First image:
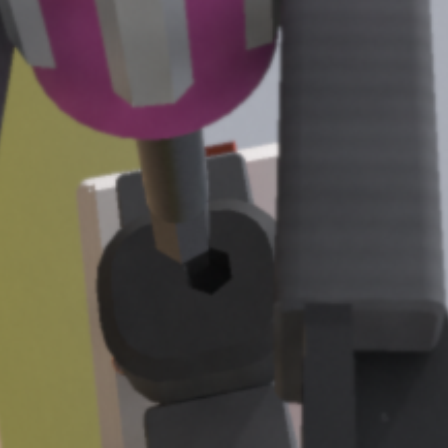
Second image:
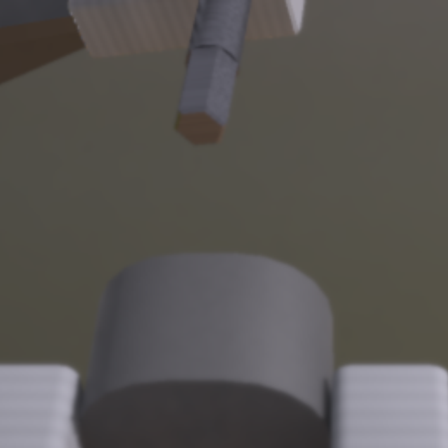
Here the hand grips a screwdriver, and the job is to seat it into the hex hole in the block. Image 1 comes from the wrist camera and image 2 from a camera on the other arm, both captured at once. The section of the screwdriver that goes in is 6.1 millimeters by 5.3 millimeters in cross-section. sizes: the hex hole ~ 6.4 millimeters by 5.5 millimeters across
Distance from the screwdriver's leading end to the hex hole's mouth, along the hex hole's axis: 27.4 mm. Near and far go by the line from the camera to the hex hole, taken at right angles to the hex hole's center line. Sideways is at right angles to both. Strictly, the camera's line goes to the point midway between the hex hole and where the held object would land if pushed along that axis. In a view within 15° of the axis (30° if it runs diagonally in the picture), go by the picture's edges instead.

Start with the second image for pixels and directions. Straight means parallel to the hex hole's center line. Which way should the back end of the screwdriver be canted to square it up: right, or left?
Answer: It should be canted left.
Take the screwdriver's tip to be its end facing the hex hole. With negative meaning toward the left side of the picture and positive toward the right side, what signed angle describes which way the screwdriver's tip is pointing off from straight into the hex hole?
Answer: -4°
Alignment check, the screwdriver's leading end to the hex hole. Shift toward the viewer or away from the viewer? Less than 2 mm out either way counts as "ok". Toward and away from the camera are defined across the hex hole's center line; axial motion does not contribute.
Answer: ok
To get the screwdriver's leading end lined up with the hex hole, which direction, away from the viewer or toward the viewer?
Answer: toward
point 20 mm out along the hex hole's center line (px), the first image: (189, 213)
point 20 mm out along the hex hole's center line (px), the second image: (242, 171)
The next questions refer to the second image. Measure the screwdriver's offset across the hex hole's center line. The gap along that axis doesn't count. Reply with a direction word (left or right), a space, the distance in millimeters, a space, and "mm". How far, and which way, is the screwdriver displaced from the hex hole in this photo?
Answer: left 5.0 mm
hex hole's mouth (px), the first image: (208, 269)
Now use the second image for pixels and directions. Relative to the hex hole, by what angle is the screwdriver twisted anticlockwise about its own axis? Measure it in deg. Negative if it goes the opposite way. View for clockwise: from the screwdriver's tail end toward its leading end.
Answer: -11
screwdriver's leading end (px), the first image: (183, 236)
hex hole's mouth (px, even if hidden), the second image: (231, 314)
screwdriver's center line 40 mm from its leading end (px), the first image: (153, 27)
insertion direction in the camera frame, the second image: [0.00, 0.81, -0.58]
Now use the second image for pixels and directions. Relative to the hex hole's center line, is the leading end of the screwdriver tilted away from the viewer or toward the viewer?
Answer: away
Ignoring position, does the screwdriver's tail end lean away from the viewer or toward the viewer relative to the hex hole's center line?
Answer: toward
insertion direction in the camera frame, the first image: [0.04, 0.53, 0.85]
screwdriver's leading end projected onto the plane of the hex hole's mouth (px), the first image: (210, 311)
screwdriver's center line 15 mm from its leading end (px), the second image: (218, 37)
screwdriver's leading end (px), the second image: (199, 128)
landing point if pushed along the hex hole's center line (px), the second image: (178, 318)
